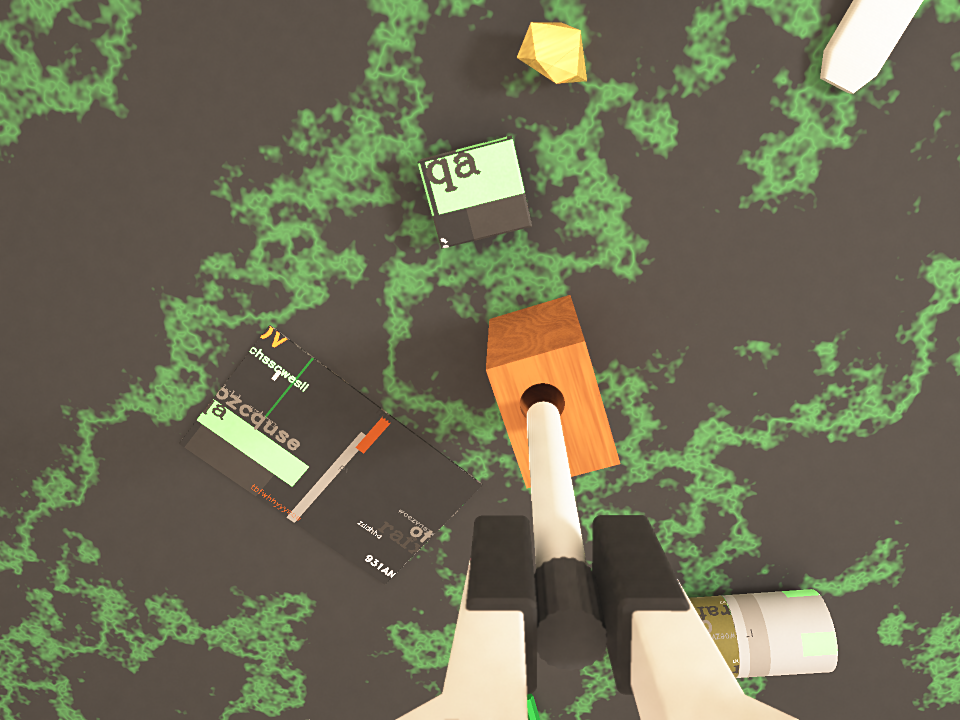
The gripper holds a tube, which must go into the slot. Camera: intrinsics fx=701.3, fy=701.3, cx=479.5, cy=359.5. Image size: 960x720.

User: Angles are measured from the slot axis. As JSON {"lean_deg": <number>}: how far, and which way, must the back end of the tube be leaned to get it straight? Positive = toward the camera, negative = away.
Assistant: {"lean_deg": -3}
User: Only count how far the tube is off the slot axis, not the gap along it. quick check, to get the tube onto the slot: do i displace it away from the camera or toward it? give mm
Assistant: toward the camera, 1.8 mm
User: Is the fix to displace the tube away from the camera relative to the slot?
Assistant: No
